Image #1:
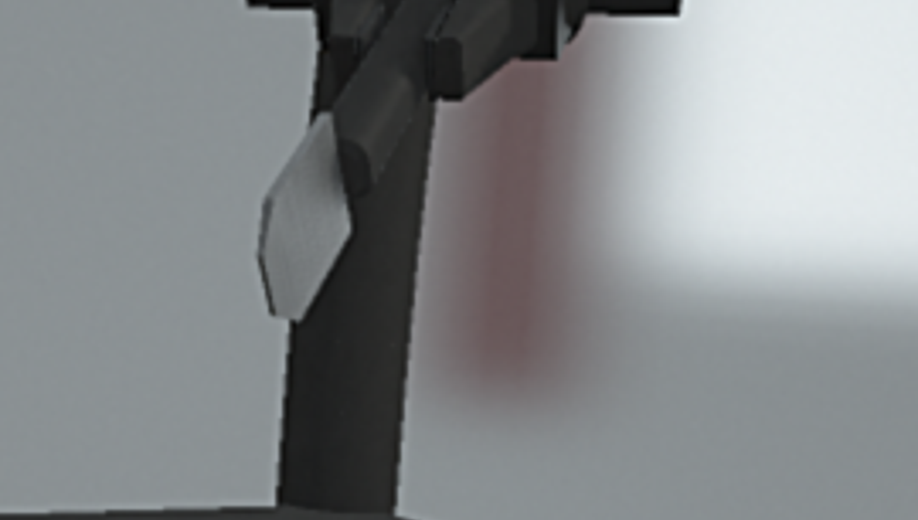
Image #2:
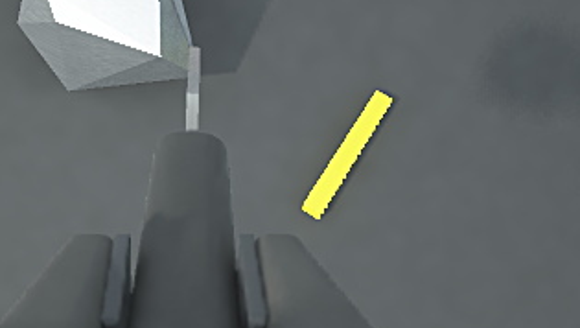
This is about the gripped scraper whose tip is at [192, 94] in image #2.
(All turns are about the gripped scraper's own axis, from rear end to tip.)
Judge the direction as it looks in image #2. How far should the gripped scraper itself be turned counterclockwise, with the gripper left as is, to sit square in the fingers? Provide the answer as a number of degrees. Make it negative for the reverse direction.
2
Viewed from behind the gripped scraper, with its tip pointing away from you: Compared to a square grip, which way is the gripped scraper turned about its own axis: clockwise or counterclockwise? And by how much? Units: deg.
Clockwise, 2 degrees
